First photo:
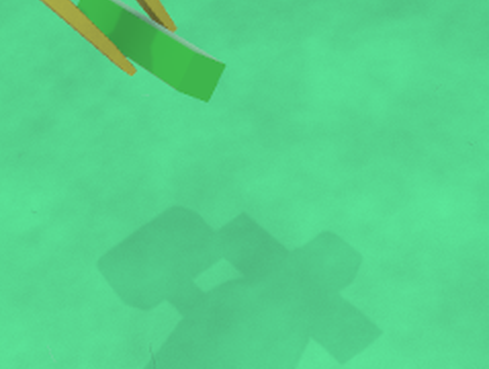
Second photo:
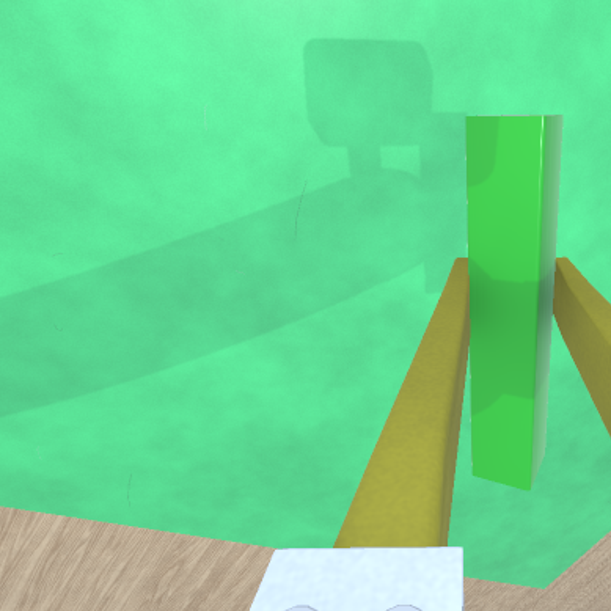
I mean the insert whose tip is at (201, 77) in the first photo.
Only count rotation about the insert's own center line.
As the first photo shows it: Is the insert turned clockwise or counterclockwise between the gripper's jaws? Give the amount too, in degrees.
23° counterclockwise
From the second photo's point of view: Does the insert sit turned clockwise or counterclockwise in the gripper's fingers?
clockwise
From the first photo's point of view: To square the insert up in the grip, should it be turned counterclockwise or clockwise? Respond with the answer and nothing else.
clockwise
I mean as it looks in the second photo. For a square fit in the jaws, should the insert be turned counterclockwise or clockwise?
counterclockwise
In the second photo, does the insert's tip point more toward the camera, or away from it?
away
